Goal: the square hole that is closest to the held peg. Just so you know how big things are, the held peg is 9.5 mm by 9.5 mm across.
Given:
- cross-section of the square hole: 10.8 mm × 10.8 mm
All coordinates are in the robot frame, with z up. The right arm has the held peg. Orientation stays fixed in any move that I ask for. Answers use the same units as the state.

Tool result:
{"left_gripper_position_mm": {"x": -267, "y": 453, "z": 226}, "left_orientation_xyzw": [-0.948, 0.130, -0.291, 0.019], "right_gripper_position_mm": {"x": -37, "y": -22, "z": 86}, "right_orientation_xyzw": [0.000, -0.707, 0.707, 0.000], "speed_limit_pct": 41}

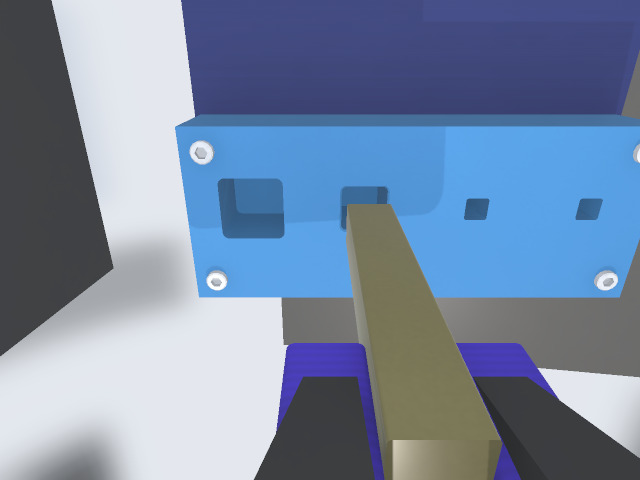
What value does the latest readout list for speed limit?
41%
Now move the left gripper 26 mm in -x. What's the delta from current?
{"x": -26, "y": 0, "z": 0}
